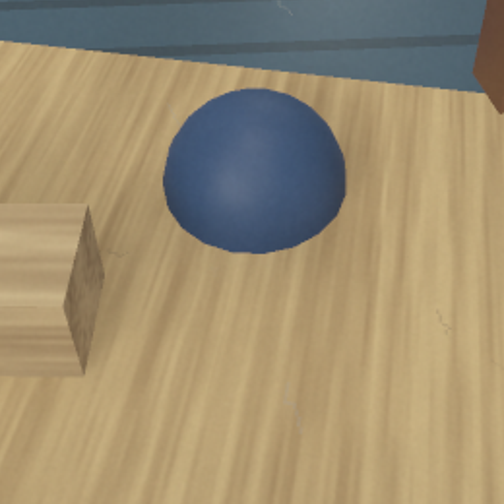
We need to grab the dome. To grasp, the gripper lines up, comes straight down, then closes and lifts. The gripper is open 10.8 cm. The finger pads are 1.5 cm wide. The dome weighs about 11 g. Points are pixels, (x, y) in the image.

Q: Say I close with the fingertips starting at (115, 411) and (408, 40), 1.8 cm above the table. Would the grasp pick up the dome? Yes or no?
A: No
